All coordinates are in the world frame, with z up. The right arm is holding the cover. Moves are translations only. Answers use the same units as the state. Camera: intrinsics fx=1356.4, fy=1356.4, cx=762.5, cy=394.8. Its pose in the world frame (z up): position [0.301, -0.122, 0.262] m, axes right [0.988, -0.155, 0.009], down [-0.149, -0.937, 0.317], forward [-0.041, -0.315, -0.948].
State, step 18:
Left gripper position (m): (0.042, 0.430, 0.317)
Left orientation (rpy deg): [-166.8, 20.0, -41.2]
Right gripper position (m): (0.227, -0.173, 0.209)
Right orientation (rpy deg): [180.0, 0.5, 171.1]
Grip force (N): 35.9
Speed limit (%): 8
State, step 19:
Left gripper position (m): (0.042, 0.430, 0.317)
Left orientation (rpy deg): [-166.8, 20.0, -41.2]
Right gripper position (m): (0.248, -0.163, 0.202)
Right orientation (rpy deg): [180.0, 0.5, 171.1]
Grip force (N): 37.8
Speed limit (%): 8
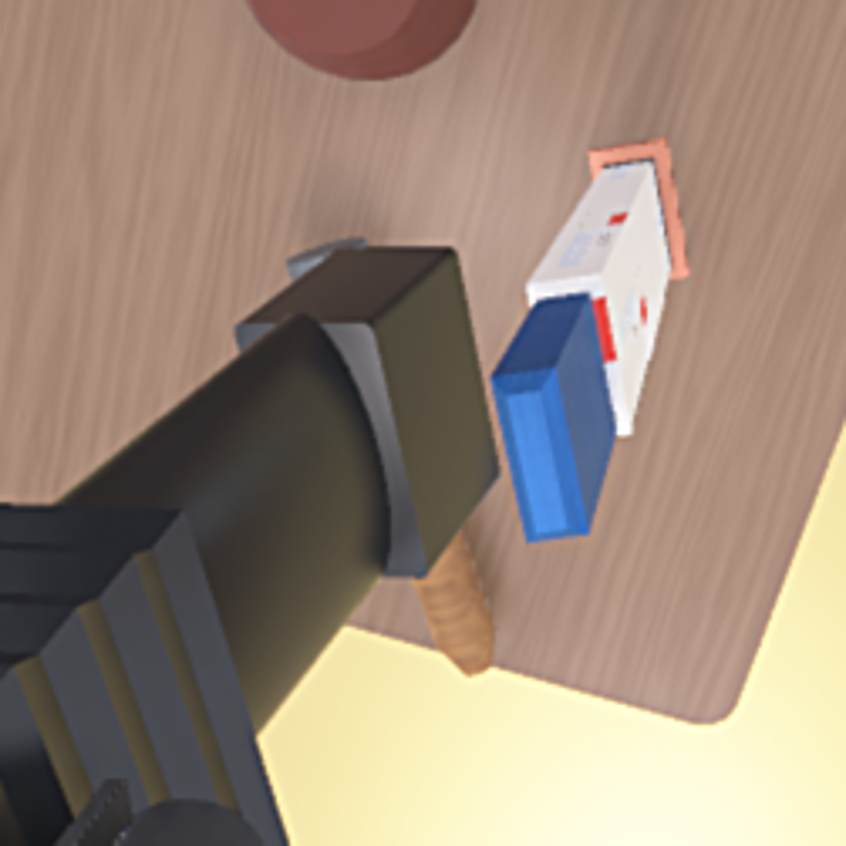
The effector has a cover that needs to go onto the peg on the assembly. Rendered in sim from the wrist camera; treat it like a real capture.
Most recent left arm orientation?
[-166.8, 20.0, -41.2]
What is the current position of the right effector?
(0.248, -0.163, 0.202)
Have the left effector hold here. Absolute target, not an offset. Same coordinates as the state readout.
(0.042, 0.430, 0.317)
